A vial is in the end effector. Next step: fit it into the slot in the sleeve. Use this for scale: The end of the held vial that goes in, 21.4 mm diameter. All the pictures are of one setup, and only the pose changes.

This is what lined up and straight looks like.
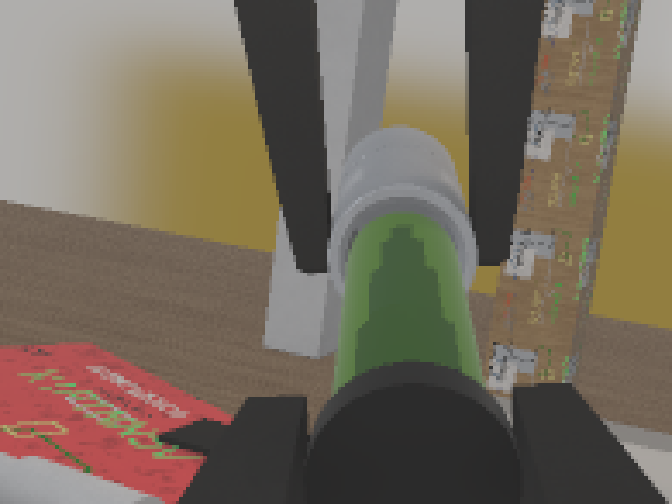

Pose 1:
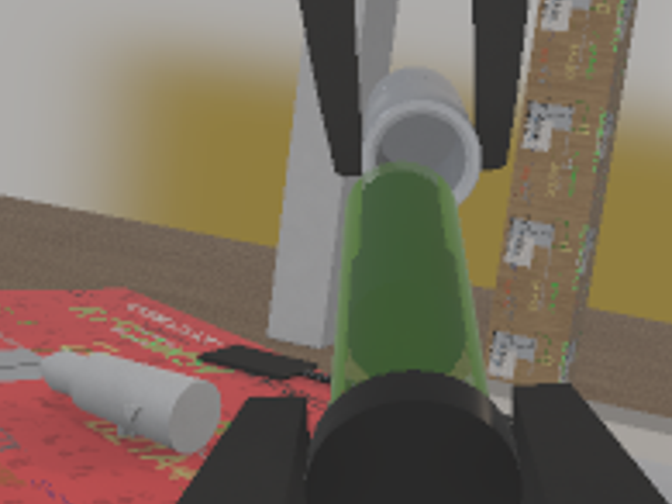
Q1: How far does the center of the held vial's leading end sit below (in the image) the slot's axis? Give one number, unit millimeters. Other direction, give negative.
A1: -2.6
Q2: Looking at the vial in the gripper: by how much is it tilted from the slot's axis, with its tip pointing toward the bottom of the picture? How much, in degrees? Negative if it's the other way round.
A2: -7
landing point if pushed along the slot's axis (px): (398, 150)
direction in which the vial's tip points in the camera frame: [-0.02, -0.42, 0.91]

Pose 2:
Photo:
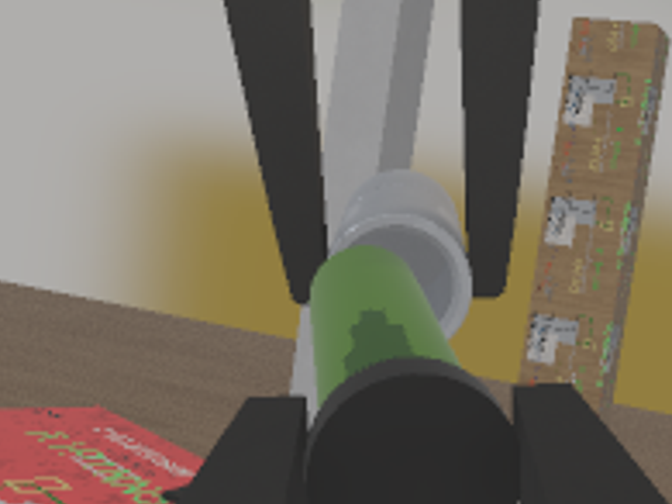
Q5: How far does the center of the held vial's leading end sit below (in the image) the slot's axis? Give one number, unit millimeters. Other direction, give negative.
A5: 1.7
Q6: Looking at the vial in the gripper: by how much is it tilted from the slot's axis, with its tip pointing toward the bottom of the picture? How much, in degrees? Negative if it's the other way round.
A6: 0
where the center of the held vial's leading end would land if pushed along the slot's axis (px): (364, 296)
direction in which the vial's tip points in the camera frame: [-0.10, -0.22, 0.97]

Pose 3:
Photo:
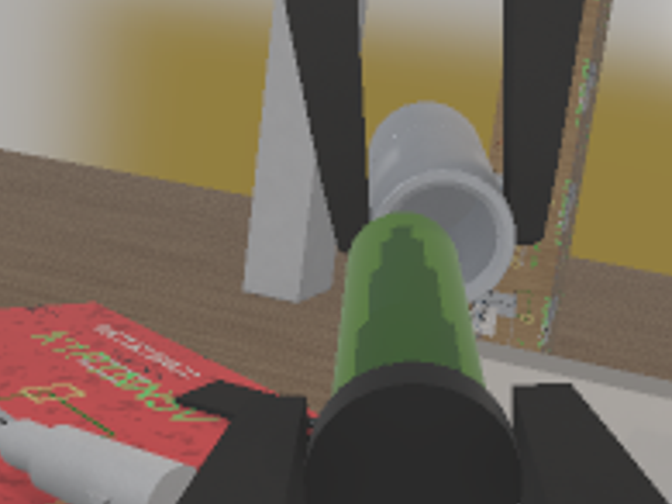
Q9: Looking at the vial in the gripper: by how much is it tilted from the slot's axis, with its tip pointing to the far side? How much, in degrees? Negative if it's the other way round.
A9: 3
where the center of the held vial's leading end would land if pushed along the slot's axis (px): (400, 246)
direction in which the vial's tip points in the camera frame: [-0.01, -0.30, 0.95]

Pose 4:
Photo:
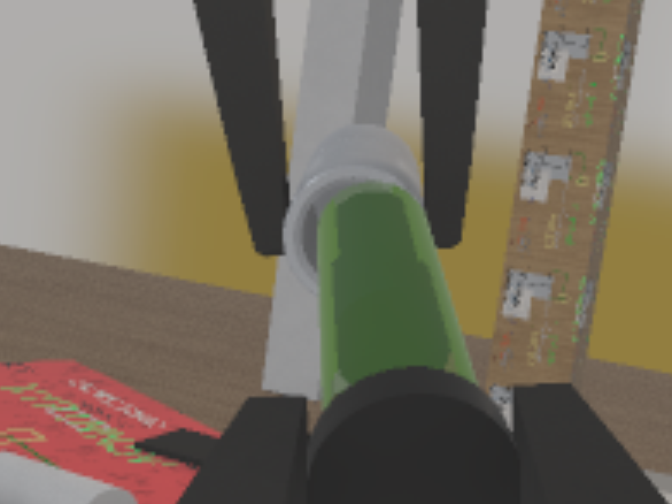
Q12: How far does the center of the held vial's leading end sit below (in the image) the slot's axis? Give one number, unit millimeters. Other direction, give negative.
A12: -3.6
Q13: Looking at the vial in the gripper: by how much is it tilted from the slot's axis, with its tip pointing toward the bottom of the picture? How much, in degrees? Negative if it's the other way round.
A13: -7
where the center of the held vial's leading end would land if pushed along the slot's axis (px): (373, 220)
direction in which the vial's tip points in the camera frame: [-0.08, -0.38, 0.92]

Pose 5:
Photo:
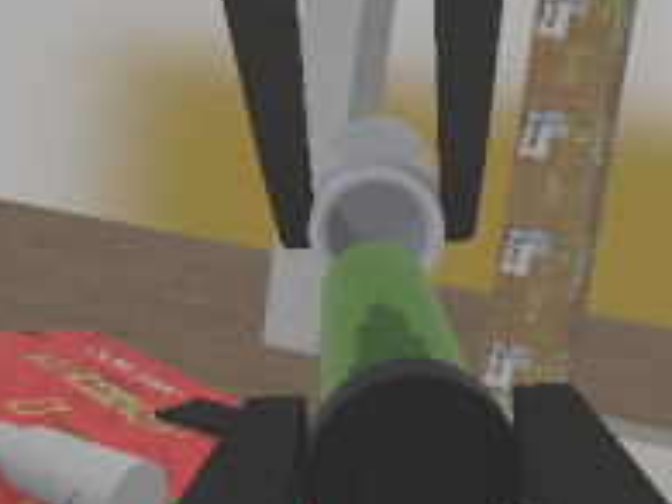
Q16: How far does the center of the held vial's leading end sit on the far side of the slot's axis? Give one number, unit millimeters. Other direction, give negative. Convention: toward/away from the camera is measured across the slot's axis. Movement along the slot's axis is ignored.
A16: 4.7
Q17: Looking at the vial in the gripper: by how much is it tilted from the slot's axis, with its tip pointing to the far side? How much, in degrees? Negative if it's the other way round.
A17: 4
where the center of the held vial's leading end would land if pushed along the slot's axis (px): (377, 255)
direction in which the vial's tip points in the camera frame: [-0.07, -0.24, 0.97]

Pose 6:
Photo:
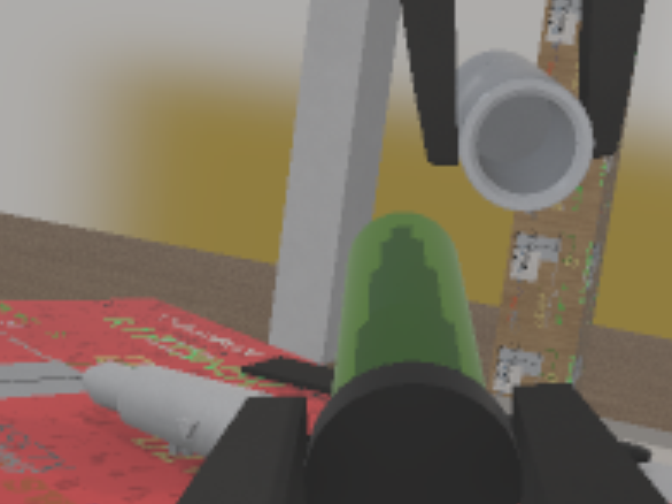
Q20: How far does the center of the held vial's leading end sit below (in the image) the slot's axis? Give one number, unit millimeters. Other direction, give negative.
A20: 16.8
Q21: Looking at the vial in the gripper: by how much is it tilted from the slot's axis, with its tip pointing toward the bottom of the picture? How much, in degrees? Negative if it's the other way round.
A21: -1
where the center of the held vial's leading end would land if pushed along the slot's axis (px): (399, 221)
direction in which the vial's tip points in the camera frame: [-0.01, -0.30, 0.95]

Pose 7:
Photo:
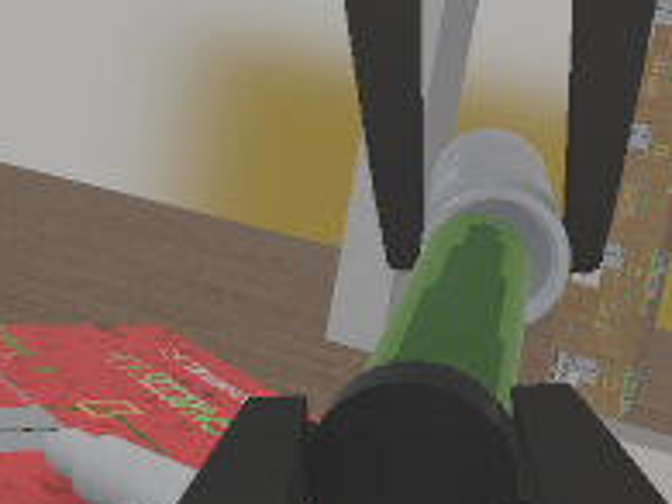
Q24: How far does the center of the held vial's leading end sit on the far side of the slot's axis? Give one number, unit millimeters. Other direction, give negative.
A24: -0.3
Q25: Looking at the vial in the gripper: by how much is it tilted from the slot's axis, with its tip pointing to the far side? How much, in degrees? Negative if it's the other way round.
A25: 0
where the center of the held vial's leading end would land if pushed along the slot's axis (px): (475, 261)
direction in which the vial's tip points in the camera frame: [0.15, -0.30, 0.94]
